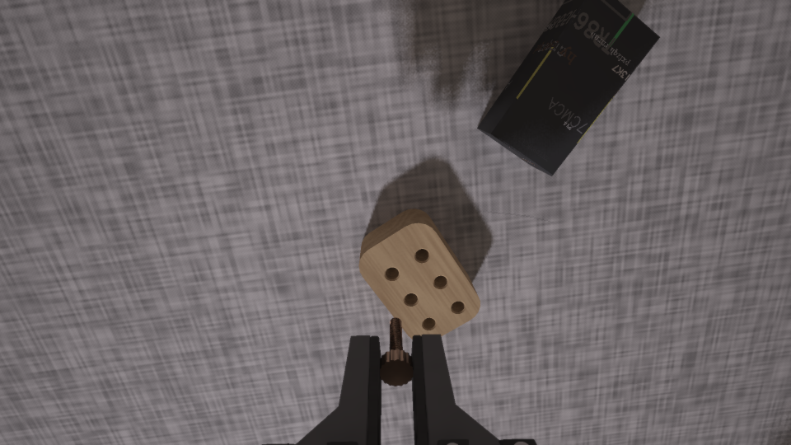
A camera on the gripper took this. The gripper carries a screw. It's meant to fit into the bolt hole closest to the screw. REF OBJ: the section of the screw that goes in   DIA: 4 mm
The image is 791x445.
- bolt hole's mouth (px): (392, 273)
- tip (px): (395, 322)
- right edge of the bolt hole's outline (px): (398, 273)
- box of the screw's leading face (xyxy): [389, 317, 401, 327]
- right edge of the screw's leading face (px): (401, 321)
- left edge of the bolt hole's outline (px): (385, 274)
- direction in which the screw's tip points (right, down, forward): [-0.01, -0.39, 0.92]
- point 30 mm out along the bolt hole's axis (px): (395, 315)

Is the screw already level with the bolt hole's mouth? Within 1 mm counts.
no
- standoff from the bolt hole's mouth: 34.5 mm
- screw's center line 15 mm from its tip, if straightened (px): (397, 352)
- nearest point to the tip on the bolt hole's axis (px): (395, 323)

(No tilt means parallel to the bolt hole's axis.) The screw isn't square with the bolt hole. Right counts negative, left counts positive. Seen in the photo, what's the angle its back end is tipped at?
2°

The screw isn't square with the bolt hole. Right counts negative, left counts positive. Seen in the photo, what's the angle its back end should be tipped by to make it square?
-2°

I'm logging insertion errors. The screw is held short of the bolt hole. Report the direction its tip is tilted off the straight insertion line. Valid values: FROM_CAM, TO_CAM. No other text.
TO_CAM
